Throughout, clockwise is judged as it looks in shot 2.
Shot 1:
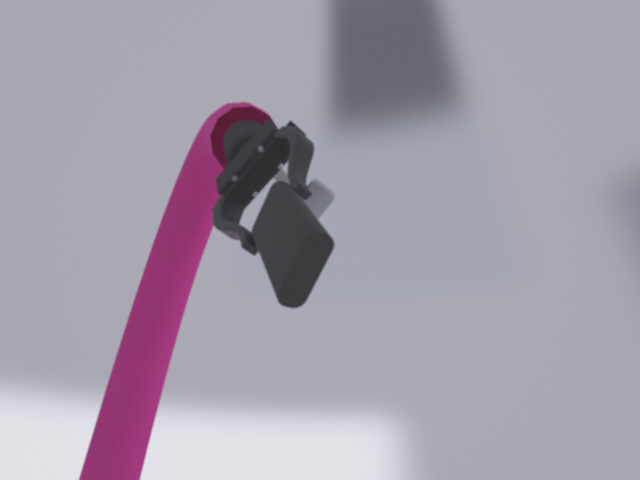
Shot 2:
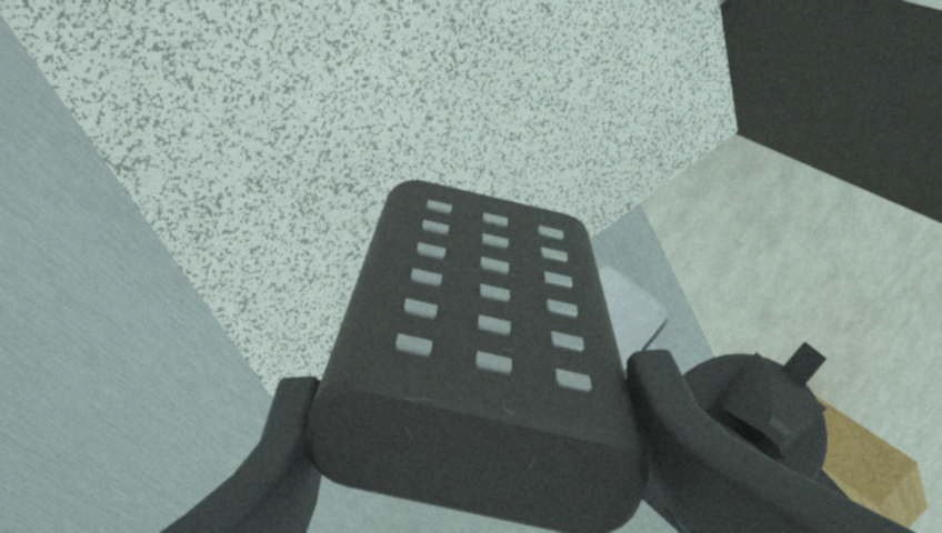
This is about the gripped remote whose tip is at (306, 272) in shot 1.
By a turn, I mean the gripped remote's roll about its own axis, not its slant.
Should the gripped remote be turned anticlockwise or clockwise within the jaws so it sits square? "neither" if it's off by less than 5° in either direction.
Anticlockwise
